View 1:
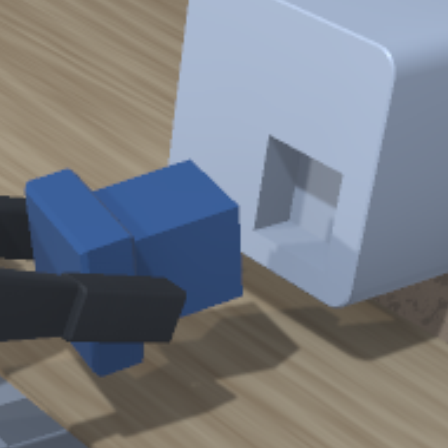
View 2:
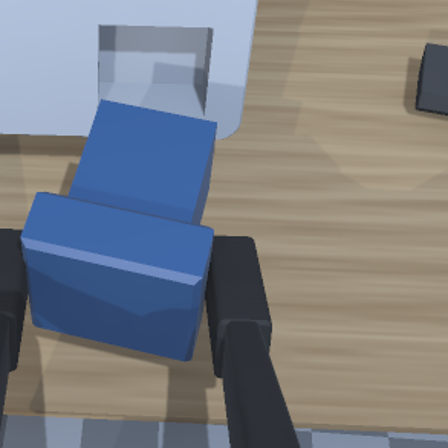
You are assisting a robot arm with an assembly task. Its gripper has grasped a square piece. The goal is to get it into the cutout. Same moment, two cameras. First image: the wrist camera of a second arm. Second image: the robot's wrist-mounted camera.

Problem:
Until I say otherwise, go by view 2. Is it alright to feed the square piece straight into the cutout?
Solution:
Not yet. Tilt the square piece's back end 14° right and 12° to the near side, pivoting on its tip. Then slide it straight in.
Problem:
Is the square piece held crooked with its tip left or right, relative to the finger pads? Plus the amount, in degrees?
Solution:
Right, 13°
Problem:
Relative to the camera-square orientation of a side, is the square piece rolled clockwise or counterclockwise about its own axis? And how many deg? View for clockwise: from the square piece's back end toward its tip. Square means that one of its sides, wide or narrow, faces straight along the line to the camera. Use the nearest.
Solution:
Counterclockwise, 8°
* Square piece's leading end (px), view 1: [216, 227]
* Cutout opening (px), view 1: [296, 203]
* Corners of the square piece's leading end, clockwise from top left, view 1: [190, 159], [239, 205], [242, 296], [195, 247]
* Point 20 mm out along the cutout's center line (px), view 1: [215, 226]
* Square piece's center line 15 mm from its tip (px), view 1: [141, 252]
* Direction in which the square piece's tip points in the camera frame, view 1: [0.92, -0.34, 0.18]
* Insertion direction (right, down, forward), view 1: [0.82, -0.30, 0.48]
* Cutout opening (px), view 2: [153, 72]
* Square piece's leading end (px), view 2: [156, 146]
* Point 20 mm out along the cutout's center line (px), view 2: [154, 145]
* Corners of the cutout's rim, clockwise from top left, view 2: [98, 24], [213, 27], [204, 116], [97, 113]
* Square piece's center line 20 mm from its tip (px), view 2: [127, 245]
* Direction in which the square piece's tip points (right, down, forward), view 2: [0.26, -0.81, 0.53]
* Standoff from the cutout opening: 20 mm
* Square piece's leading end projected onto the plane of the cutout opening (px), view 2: [155, 72]
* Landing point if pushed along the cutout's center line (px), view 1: [298, 204]
